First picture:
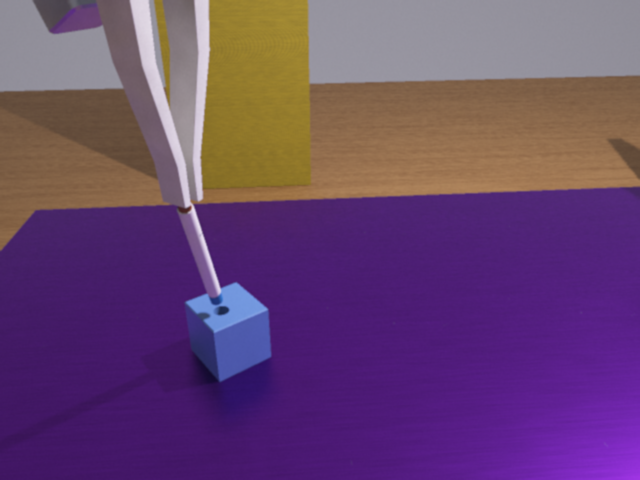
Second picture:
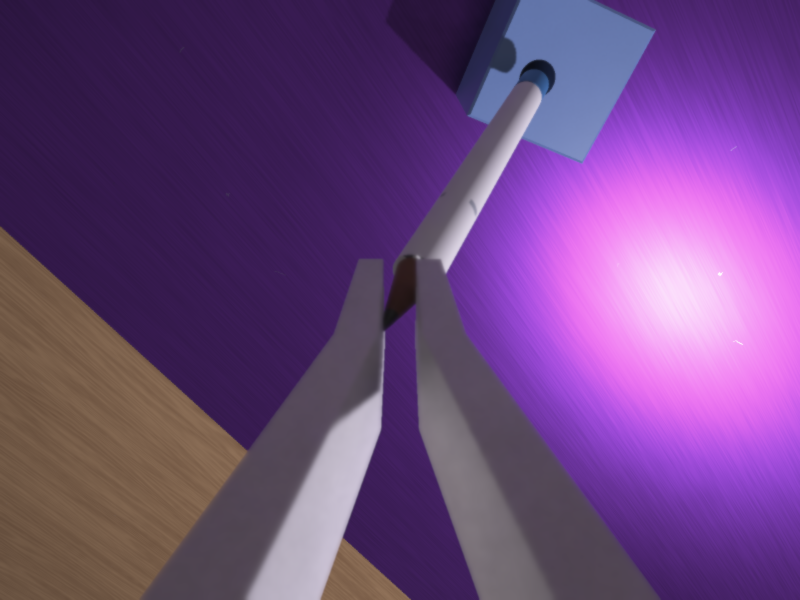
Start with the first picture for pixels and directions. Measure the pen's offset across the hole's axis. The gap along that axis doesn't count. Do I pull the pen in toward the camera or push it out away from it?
Push it out away from the camera, 2.6 mm.
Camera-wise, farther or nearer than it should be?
Nearer
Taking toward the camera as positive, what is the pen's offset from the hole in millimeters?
2.6 mm
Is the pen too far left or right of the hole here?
left
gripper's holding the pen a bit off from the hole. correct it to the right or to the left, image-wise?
to the right
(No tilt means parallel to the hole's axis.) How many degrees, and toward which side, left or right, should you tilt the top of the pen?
6 degrees, right
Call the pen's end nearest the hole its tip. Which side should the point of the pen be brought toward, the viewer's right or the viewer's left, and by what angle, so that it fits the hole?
The viewer's left, 6°
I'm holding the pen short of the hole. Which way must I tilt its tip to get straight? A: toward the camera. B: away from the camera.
A
